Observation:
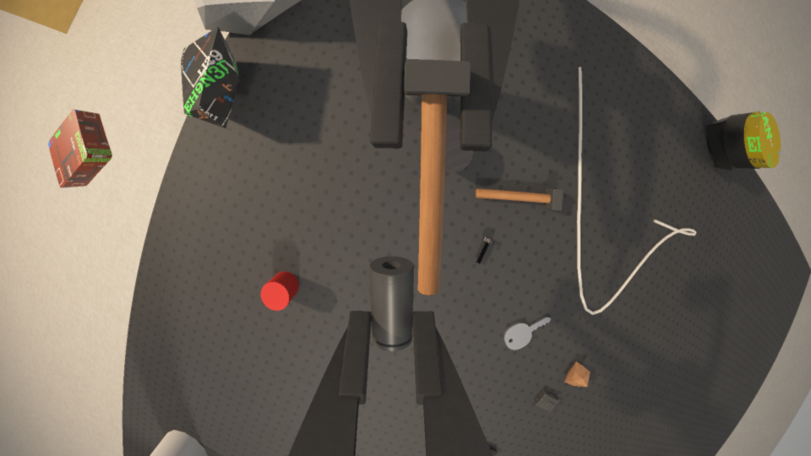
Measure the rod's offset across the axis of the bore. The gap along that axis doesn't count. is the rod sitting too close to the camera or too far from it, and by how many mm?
too close to the camera, 22 mm
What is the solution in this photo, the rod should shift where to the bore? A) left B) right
A
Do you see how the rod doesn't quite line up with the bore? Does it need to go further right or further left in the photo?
It needs to go further left.
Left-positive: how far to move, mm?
13 mm
